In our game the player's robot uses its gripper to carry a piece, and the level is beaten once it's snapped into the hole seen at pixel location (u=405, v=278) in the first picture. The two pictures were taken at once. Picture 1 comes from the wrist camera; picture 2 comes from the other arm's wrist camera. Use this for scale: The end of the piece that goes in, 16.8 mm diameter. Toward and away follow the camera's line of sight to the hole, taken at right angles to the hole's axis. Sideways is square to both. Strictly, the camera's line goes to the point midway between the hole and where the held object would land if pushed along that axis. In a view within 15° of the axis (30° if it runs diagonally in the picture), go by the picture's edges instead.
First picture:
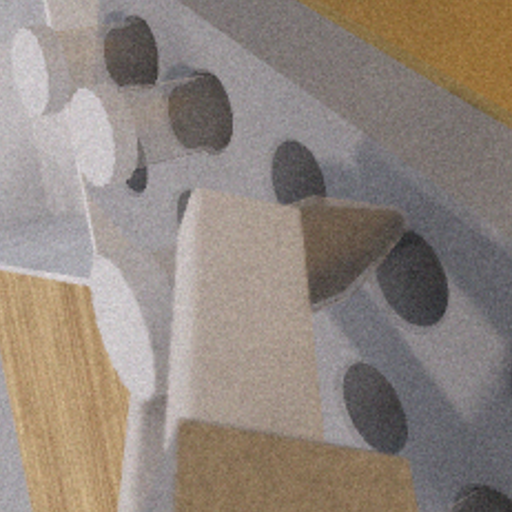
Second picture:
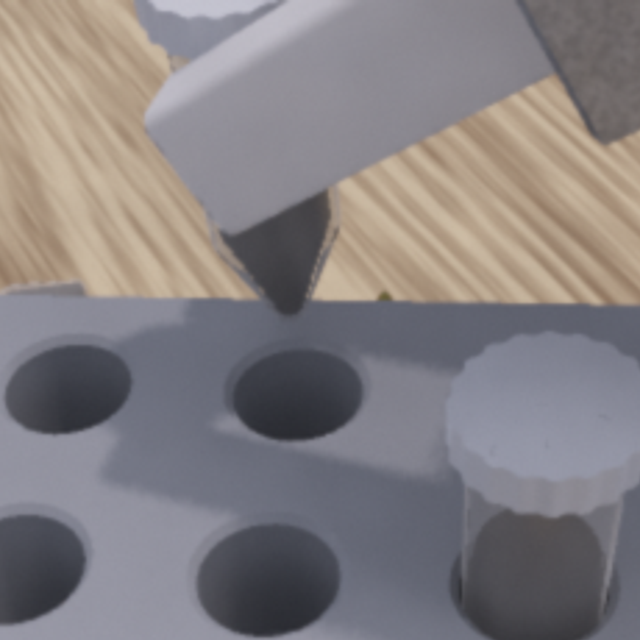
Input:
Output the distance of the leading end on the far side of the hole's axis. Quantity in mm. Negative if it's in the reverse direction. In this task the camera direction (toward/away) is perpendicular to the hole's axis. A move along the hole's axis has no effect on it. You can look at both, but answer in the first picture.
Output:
-7.8
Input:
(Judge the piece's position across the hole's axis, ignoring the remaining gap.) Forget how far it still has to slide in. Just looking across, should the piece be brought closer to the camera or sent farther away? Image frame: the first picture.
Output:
farther away
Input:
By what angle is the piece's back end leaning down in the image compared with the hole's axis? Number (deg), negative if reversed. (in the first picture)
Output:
2
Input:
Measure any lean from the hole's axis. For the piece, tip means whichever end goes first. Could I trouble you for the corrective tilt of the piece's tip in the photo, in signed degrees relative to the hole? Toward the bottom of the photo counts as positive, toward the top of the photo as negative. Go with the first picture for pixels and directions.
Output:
+2°
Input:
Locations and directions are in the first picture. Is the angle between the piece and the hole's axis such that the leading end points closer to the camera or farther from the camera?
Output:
Closer
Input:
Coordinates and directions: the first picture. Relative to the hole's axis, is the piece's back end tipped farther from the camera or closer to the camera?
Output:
Farther
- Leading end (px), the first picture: [400, 219]
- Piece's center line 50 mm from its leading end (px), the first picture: [129, 324]
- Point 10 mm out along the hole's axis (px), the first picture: [362, 295]
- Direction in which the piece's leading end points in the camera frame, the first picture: [0.86, -0.22, 0.47]
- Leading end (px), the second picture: [291, 310]
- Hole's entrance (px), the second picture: [297, 388]
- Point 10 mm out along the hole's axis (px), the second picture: [291, 329]
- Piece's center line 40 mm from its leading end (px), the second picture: [243, 50]
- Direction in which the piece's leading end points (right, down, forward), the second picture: [0.13, 0.50, 0.86]
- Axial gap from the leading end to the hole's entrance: 2.7 mm
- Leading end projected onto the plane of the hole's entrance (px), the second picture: [292, 325]
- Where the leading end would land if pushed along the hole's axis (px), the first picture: [412, 215]
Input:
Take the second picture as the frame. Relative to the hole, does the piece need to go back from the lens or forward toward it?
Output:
Forward toward the lens, 12.2 mm.
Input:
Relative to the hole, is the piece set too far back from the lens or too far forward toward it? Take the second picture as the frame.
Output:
Too far back from the lens, 12.2 mm.
